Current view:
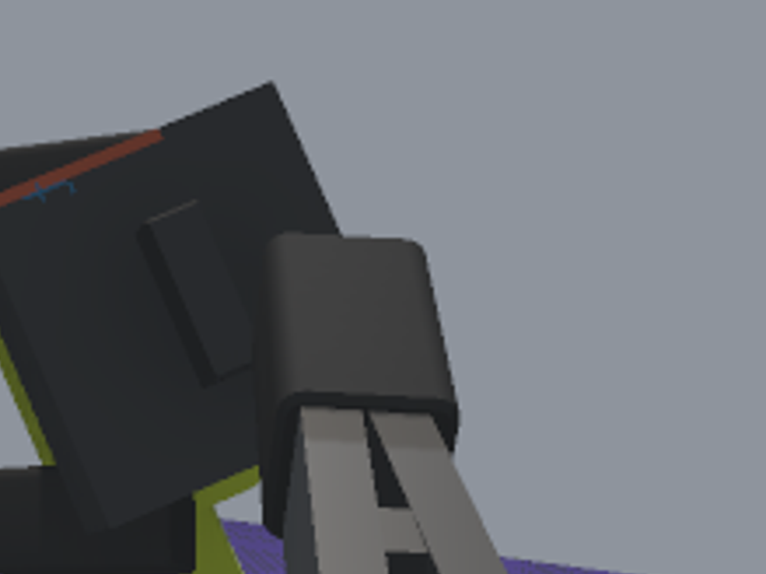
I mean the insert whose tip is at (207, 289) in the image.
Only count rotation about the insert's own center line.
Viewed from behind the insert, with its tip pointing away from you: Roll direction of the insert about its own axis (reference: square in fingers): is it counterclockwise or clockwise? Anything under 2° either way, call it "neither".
clockwise

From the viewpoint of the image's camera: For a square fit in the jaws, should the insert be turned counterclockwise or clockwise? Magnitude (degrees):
clockwise, 24°
